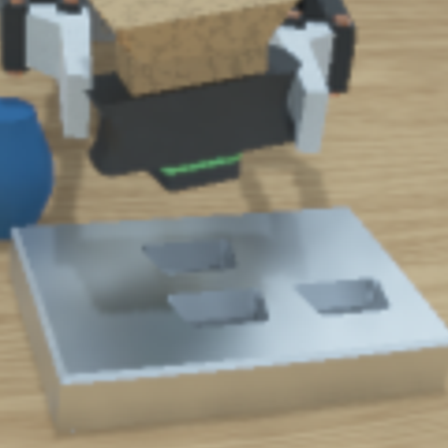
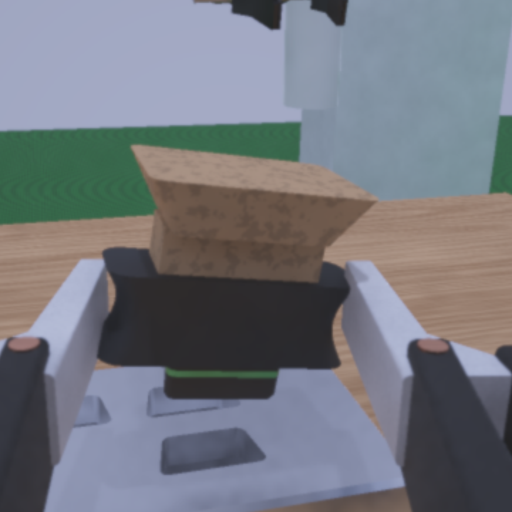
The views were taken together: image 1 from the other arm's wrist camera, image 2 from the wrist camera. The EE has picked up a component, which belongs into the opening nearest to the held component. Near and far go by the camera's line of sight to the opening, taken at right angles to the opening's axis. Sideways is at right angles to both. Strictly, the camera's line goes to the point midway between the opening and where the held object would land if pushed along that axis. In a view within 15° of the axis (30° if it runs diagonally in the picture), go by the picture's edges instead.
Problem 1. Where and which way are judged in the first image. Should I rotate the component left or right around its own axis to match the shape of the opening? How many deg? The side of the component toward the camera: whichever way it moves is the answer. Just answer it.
Left, 1 degree
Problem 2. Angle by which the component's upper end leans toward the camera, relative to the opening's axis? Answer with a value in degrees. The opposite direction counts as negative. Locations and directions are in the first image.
3
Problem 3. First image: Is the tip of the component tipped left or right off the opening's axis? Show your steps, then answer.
Tip at (196, 173)
30 mm back along its center line: (192, 64)
If it were straight, that would be at (208, 62)
The difference has a component of 16.5 px left
At about 4.12 px/mm, that's 16.5 / 4.12 = 4.0 mm
Its upper end leans asin(4.0 / 30) = 8° that way, so its tip points right
Answer: Right
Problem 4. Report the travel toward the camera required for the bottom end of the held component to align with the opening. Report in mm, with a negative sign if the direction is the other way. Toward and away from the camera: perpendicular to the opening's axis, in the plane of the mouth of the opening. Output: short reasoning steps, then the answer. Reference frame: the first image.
The first image: tip at (196, 173), opening at (192, 256)
The second image: tip at (213, 383), opening at (208, 449)
Let g be the gap along the axis, d the offset away from the first image's camera, and s the offset to the right in the first image
s ≈ -1.9 mm
In the first image it looks 20.7 mm out along the axis: 0.86 g + 0.52 d = 20.7
In the second image it looks 13.9 mm out along the axis: 0.81 g - 0.58 d + 0.1 s = 13.9
Solving: g = 21.0 mm, d = 5.1 mm
Answer: 5.1
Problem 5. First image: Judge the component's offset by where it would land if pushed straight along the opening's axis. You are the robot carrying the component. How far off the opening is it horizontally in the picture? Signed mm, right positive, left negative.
-1.9 mm
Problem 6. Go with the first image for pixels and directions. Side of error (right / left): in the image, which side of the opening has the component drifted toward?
Left
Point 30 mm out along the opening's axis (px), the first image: (206, 151)
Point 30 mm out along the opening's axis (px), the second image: (209, 336)
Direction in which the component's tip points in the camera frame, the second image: [-0.15, 0.95, 0.27]
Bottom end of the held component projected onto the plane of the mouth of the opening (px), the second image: (213, 463)
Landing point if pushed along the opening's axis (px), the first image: (187, 245)
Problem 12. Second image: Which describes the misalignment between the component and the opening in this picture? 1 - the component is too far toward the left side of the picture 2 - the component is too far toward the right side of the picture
2
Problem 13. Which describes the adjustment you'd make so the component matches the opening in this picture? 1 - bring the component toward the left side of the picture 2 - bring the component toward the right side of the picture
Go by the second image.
1
